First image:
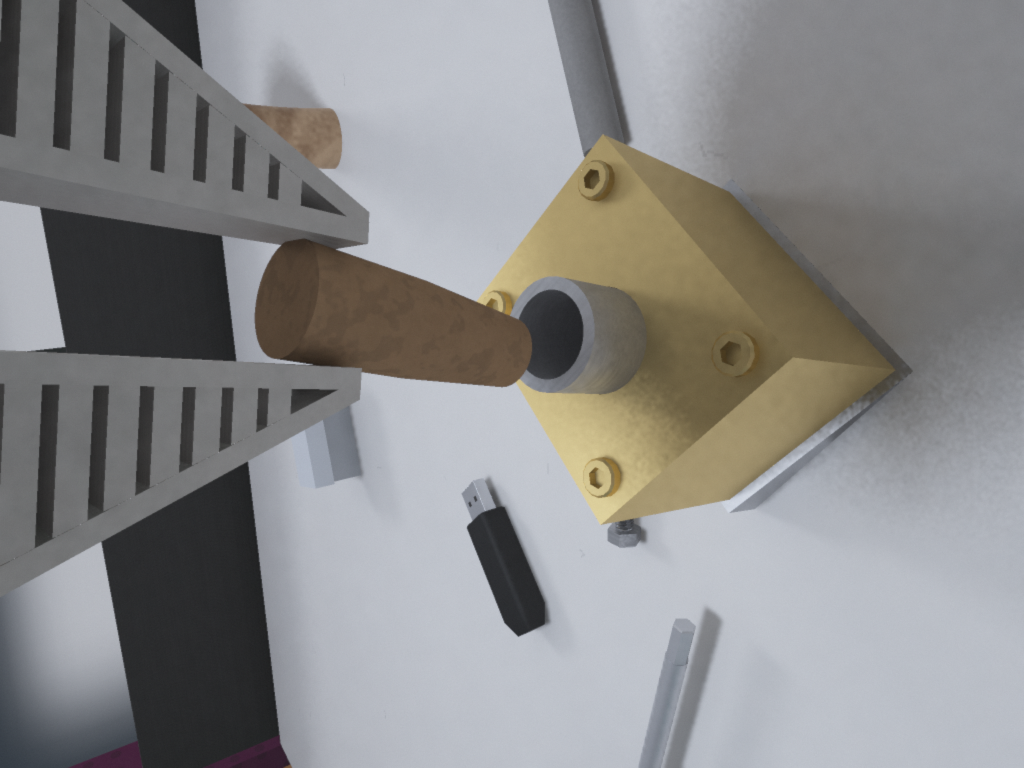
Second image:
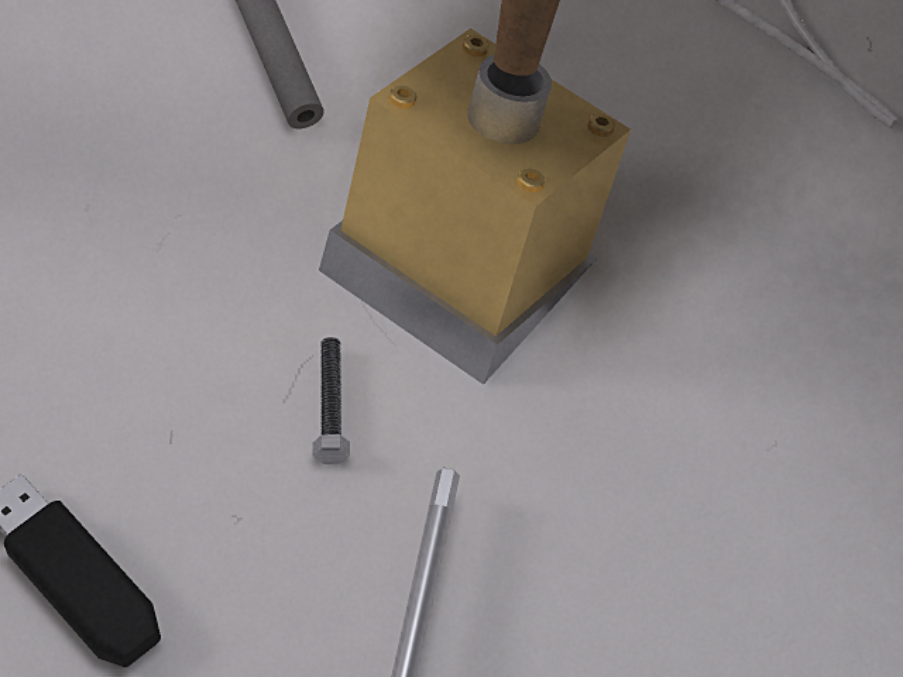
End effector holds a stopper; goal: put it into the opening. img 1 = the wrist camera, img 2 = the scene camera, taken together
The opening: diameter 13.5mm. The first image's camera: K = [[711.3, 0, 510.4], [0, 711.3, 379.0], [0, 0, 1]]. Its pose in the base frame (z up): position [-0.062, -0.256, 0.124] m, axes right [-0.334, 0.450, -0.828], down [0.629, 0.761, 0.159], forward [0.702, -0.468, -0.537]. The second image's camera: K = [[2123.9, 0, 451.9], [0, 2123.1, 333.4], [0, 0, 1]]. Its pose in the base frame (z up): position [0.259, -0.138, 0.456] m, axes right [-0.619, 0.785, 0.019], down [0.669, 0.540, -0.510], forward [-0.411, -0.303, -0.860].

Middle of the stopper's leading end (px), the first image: (505, 352)
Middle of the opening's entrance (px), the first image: (548, 334)
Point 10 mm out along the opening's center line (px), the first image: (500, 329)
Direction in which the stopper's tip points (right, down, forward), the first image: [0.69, 0.14, 0.71]
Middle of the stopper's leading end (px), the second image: (515, 63)
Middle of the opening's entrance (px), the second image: (515, 77)
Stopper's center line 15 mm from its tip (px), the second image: (528, 7)
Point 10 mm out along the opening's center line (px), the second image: (524, 44)
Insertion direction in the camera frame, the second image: [-0.20, 0.68, 0.71]
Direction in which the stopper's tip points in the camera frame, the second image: [-0.18, 0.76, 0.62]
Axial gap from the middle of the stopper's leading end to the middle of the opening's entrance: 6.7 mm
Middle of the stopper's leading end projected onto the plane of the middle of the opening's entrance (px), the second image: (509, 85)
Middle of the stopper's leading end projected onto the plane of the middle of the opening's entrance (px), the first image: (536, 354)

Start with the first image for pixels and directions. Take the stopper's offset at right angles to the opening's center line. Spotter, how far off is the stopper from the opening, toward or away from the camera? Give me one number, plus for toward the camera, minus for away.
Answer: -1.9 mm

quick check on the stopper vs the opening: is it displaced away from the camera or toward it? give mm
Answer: away from the camera, 1.9 mm

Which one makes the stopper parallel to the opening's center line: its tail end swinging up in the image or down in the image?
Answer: Down

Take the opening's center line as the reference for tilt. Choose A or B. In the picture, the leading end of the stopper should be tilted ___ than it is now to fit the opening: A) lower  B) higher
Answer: B

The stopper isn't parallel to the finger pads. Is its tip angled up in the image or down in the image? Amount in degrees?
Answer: Down, 7 degrees

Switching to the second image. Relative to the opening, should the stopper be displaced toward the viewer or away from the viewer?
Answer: Away from the viewer

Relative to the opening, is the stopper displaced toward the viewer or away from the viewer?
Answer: Toward the viewer
